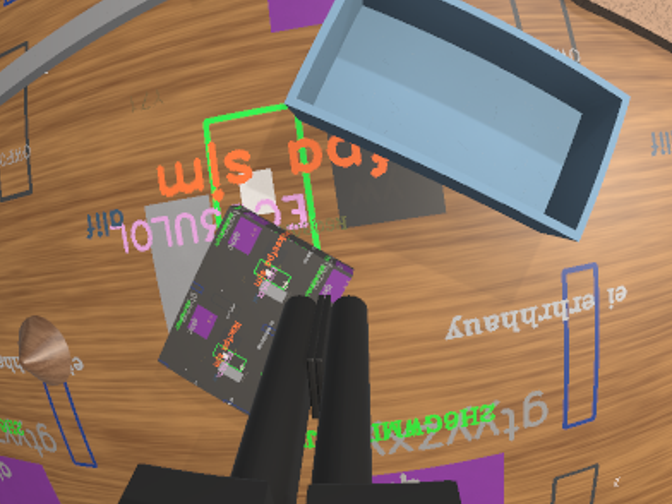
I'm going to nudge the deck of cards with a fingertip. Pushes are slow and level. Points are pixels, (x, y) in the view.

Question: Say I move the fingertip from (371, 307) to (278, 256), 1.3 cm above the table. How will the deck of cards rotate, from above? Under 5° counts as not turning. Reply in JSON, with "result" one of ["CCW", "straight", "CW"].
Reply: {"result": "CCW"}
